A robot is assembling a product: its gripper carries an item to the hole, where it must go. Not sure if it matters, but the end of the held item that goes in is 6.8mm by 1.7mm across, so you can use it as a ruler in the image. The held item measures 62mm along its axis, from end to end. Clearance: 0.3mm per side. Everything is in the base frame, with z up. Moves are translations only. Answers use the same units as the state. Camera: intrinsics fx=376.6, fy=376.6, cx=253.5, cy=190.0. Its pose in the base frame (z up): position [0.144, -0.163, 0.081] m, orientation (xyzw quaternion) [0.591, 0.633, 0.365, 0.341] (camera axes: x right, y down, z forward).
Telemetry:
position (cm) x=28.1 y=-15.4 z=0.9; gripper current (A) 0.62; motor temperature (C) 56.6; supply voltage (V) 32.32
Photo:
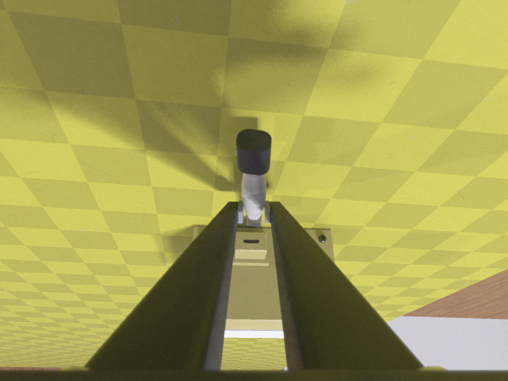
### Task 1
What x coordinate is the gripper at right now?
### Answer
28.1 cm
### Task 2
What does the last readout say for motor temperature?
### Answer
56.6 C
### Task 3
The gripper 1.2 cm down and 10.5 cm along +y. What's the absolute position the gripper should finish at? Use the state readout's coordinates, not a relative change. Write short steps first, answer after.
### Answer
Now at x=28.1 y=-15.4 z=0.9
Move by x=0.0 y=10.5 z=-1.2
x: 28.1 + 0.0 = 28.1
y: -15.4 + 10.5 = -4.9
z: 0.9 - 1.2 = -0.3
Final answer: x=28.1 y=-4.9 z=-0.3
